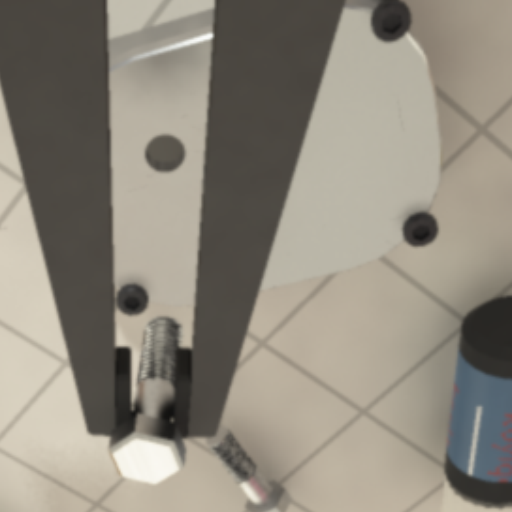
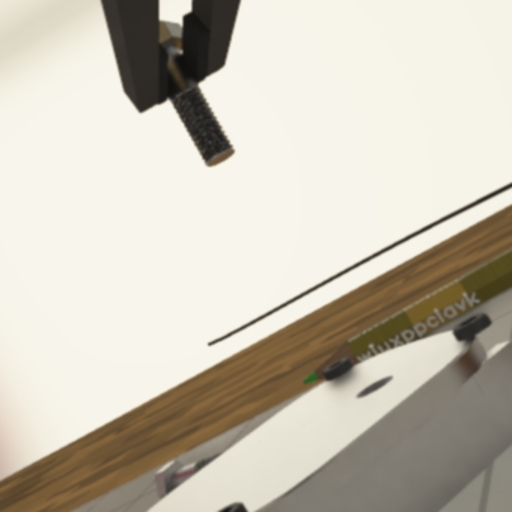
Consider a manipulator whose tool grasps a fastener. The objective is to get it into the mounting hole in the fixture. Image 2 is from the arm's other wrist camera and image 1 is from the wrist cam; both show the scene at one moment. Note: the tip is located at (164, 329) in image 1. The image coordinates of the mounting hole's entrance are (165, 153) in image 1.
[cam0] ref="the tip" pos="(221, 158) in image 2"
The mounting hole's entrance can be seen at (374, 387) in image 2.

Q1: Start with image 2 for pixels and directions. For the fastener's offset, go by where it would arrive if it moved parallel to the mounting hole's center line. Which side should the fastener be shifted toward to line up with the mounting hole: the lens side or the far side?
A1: the lens side
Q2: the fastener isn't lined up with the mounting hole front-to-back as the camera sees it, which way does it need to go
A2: forward, toward the camera
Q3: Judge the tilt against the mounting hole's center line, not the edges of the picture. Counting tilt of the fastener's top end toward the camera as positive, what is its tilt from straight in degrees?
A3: -8.9°
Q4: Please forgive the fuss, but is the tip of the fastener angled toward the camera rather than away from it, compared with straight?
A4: Yes
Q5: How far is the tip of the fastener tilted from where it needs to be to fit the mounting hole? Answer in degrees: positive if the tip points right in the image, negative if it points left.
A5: -2.3°
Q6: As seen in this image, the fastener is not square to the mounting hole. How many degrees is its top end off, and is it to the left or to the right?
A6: 2.3 degrees, to the right
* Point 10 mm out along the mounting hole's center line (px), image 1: (164, 182)
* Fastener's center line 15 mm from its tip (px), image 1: (154, 402)
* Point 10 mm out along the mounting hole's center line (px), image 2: (341, 333)
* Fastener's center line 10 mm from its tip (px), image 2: (193, 110)
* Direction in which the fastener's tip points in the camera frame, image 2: [0.45, 0.86, -0.25]
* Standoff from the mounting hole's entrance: 45.2 mm
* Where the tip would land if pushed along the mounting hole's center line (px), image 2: (362, 387)
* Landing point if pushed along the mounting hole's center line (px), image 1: (165, 178)
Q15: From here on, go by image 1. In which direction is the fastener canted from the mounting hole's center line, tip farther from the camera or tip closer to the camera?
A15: Closer
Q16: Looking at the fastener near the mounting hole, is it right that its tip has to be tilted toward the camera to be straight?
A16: No
